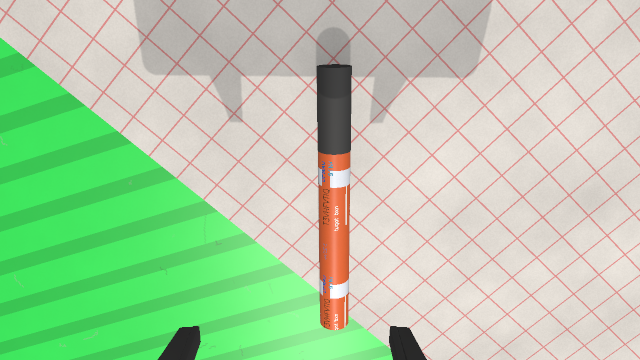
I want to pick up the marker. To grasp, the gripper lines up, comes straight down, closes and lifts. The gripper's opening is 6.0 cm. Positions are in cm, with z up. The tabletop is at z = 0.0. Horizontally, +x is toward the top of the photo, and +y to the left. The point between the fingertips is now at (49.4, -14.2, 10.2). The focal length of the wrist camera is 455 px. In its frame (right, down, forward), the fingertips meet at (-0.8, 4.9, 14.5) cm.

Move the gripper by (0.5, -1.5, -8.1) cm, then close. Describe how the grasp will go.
The fingers miss it, and close on air.

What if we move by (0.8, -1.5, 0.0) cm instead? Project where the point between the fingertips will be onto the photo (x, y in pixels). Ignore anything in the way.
(342, 310)

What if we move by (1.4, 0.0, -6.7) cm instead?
(300, 208)

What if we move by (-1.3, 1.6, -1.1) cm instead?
(249, 343)
